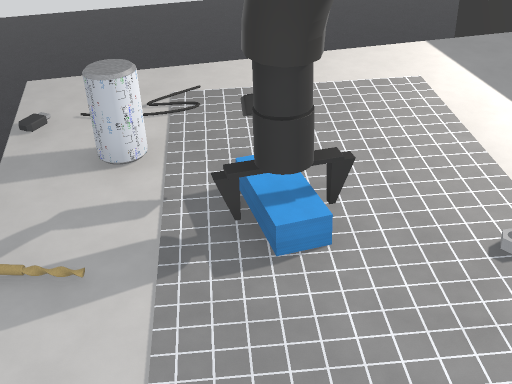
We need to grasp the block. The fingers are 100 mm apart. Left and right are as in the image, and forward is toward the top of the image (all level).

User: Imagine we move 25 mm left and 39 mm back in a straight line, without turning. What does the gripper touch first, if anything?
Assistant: The block
